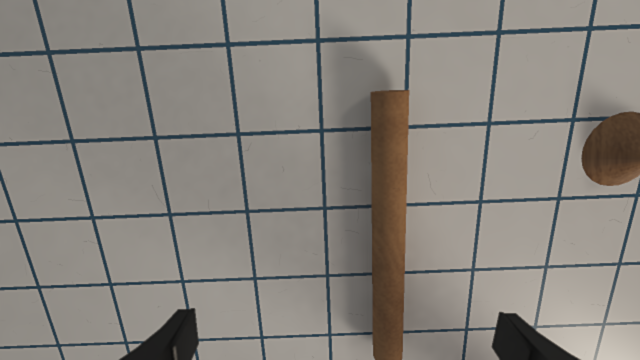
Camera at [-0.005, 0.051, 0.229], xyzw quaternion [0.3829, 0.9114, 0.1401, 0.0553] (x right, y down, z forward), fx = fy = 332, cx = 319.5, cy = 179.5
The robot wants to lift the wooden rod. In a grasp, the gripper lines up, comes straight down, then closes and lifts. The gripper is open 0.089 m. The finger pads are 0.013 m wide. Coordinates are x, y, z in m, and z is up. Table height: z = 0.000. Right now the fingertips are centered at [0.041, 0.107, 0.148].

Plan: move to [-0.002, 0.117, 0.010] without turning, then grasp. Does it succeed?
Yes

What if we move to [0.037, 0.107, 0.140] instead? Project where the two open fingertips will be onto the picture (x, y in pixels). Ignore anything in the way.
[213, 301] and [491, 304]
